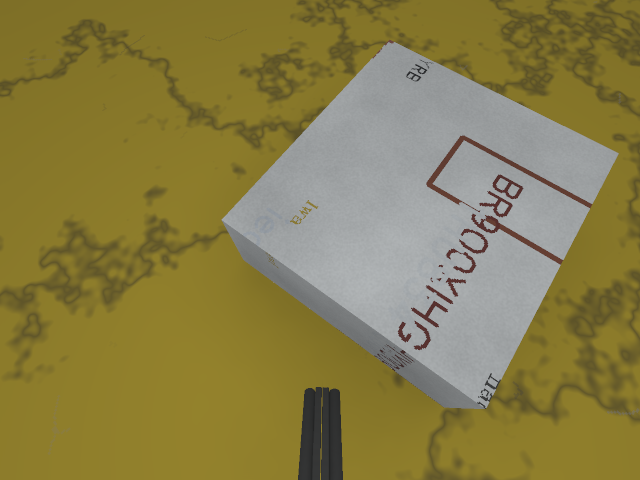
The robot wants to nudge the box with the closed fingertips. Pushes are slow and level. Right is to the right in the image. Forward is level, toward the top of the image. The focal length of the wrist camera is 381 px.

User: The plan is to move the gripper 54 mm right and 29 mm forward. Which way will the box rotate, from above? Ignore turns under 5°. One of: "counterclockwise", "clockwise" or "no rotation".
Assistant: counterclockwise

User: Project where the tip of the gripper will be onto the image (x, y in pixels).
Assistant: [486, 306]

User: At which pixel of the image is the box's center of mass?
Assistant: [414, 211]

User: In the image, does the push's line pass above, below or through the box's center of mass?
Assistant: Below it
